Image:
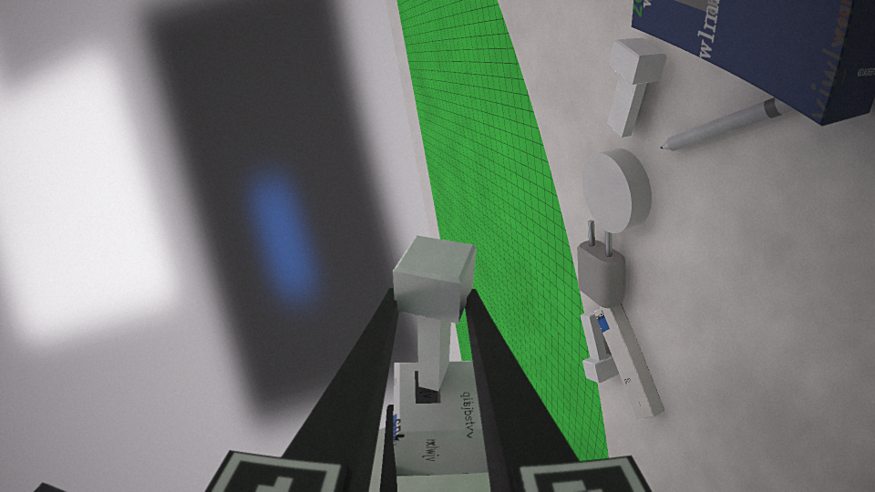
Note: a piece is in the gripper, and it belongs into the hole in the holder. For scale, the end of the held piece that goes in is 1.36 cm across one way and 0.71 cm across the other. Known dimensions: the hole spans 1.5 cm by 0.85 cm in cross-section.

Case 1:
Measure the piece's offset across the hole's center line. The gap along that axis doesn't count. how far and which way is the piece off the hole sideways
2.3 mm right

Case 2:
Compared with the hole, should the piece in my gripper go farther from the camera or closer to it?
It should go closer to the camera.

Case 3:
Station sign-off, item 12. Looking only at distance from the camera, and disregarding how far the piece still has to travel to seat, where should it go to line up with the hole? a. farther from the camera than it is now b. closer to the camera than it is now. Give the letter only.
b

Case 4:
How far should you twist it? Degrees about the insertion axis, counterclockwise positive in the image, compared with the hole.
+19

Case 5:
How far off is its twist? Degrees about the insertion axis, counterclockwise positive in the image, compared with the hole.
-19

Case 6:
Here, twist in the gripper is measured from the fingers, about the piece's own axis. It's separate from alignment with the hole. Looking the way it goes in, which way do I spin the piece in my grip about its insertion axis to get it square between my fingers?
Counterclockwise
